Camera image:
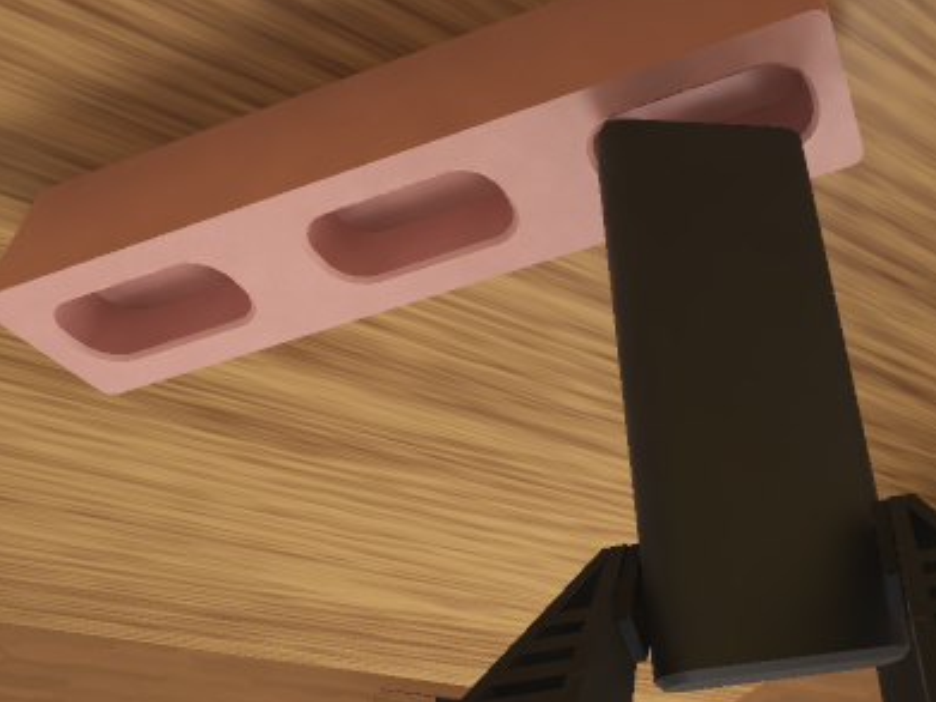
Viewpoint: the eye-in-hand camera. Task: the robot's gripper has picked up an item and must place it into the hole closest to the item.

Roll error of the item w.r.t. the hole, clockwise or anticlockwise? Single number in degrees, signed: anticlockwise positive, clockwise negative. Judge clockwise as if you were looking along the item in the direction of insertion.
-29.5
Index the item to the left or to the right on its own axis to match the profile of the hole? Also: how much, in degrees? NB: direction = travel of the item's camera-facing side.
Left, 29.5°
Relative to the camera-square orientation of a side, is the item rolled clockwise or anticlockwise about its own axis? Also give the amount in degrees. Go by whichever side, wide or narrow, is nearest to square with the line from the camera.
Clockwise, 17.0°
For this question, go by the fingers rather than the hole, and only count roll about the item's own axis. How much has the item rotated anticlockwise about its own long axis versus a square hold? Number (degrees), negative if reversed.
-24.3
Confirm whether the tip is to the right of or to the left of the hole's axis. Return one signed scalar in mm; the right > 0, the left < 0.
-0.7
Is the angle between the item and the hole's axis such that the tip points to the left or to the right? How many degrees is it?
Left, 3.1°
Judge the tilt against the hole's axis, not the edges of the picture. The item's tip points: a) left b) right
a
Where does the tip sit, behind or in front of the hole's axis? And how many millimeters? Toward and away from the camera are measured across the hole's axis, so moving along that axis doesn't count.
In front, 2.2 mm
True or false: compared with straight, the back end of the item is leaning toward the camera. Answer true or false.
false
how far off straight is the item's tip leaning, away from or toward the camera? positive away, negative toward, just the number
-14.4°
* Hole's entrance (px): (702, 133)
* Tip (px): (699, 142)
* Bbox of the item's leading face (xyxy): [602, 118, 793, 163]
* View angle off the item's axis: 49.9°
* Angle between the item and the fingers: 38.0°
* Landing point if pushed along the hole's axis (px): (698, 123)
